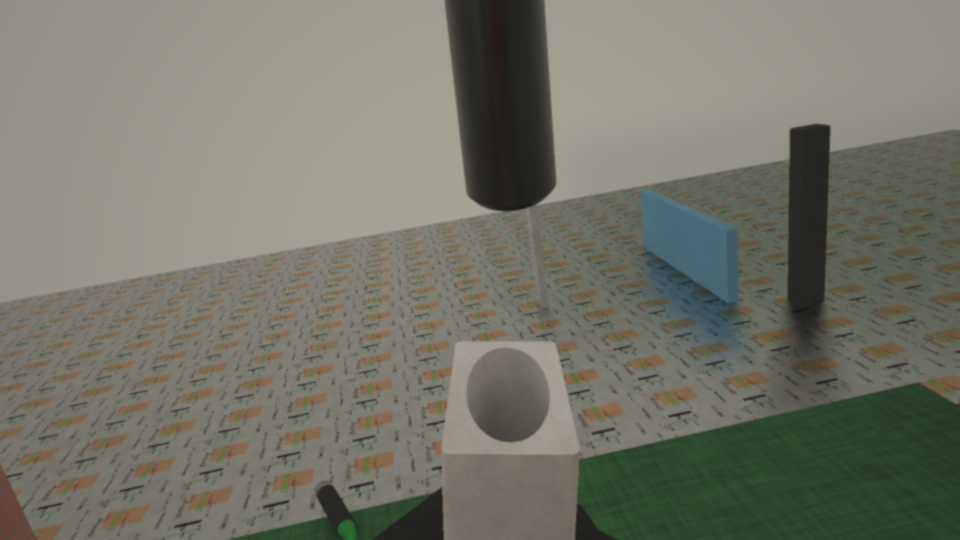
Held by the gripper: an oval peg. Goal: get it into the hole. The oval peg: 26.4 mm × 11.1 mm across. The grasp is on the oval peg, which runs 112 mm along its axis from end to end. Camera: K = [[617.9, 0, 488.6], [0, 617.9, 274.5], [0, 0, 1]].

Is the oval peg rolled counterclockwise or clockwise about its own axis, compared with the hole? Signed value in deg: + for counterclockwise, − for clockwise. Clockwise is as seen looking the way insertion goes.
-1
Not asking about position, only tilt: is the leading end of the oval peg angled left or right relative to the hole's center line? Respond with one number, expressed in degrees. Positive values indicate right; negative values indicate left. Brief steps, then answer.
Leading end at [511, 188]
10 mm back along its center line: [504, 105]
If it were straight, that would be at [512, 105]
The difference has a component of 8.4 px left
At about 8.4 px/mm, that's 8.4 / 8.4 = 1.0 mm
Its rear end leans asin(1.0 / 10) = 6° that way, so its leading end points right
Final answer: +6
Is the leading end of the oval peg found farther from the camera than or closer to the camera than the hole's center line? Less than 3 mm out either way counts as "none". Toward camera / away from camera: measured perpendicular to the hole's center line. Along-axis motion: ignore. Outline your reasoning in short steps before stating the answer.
Leading end at [511, 188], hole at [507, 388]
Gap along the axis ≈ 29.1 mm
Pushed straight in, it lands at [509, 395]
Its miss has a component of 7.8 px closer to the camera
Scale that way ≈ 3.52 px/mm
Offset = 7.8 / 3.52 = 2.2 mm
Final answer: none
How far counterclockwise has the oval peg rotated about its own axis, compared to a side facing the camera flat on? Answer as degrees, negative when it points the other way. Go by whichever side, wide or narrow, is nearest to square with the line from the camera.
-1
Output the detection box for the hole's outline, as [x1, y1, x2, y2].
[466, 348, 549, 441]
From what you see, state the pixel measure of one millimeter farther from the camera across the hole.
3.4
